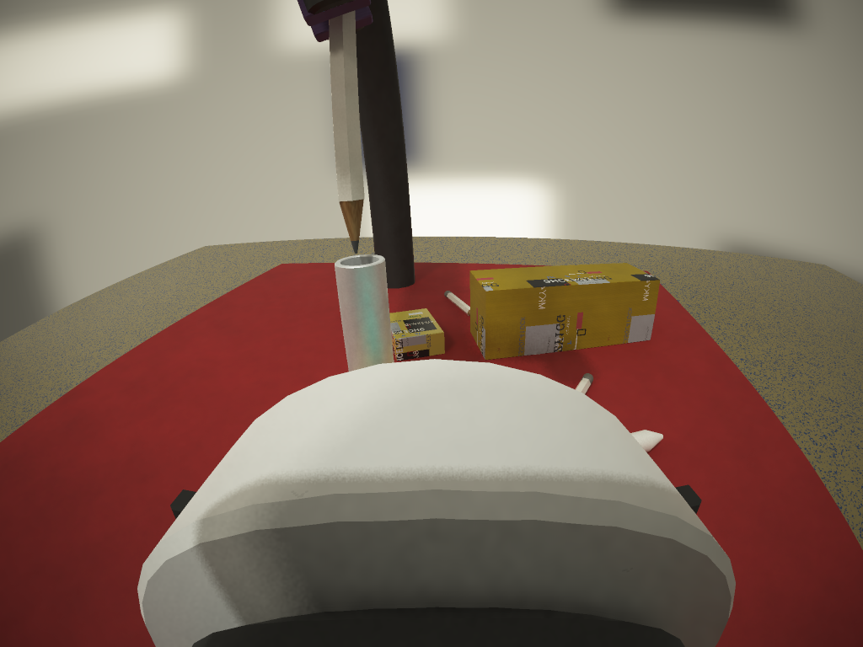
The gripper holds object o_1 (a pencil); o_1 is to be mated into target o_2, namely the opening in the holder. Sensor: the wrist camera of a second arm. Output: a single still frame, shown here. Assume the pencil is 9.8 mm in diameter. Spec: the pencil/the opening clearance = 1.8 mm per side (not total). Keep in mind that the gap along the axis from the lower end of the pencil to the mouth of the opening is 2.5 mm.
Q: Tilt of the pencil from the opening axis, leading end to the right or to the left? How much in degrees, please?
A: 0 degrees
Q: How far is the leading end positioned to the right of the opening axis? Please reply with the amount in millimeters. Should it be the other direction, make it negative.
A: -1
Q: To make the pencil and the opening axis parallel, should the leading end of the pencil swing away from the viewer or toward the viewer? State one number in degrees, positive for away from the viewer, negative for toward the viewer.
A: 0
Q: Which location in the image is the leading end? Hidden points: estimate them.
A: (356, 253)
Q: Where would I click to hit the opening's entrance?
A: (359, 260)
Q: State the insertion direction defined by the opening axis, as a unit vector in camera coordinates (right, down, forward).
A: [0.04, 0.92, 0.39]
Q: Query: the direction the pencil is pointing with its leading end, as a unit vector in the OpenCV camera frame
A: [0.04, 0.92, 0.39]
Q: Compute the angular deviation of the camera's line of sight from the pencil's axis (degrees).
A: 78 degrees
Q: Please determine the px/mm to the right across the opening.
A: 2.9
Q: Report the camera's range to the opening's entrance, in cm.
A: 14.0 cm
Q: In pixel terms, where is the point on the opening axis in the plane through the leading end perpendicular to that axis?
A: (358, 253)
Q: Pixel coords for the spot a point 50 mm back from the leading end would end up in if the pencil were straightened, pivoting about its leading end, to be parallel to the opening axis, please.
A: (345, 106)
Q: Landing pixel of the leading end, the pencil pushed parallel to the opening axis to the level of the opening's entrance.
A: (356, 260)
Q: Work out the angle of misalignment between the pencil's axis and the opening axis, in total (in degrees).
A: 0 degrees
